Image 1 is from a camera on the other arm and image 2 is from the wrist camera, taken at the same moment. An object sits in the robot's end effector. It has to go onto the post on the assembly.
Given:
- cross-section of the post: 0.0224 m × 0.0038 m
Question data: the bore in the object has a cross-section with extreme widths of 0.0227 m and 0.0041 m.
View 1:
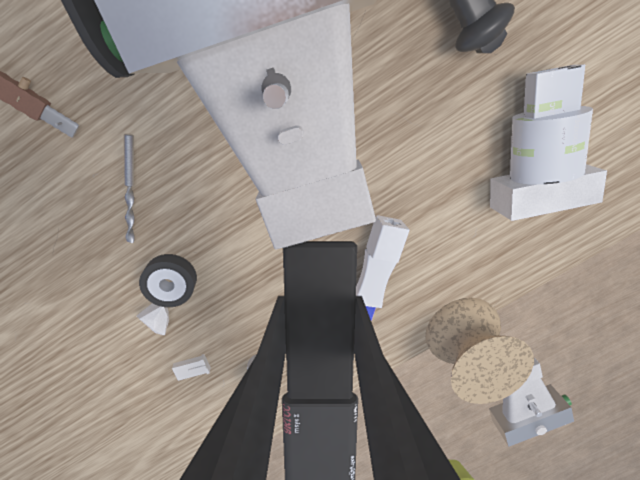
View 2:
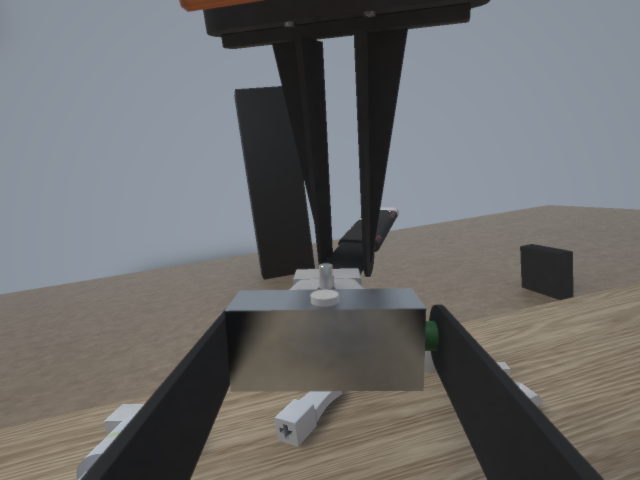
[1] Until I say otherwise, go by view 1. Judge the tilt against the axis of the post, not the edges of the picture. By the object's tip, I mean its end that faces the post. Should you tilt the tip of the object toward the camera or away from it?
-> toward
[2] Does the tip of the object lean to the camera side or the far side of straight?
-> It leans to the far side, by 6°.
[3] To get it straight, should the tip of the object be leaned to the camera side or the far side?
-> Lean it 6° to the camera side.
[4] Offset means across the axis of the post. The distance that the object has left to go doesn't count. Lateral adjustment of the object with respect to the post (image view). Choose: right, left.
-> Left
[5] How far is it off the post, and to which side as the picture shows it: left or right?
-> 1.3 mm to the right
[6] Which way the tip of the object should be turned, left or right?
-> It should be turned to the left.
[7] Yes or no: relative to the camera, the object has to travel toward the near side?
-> No
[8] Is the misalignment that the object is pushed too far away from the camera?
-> No
